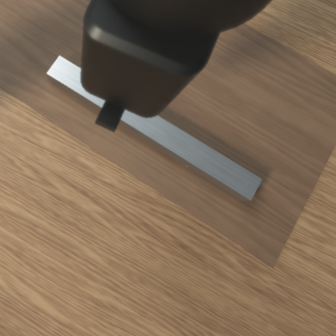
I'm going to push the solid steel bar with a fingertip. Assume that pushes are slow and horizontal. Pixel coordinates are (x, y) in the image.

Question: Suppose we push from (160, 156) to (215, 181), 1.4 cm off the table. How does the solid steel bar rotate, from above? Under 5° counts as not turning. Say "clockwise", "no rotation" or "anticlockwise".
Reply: no rotation
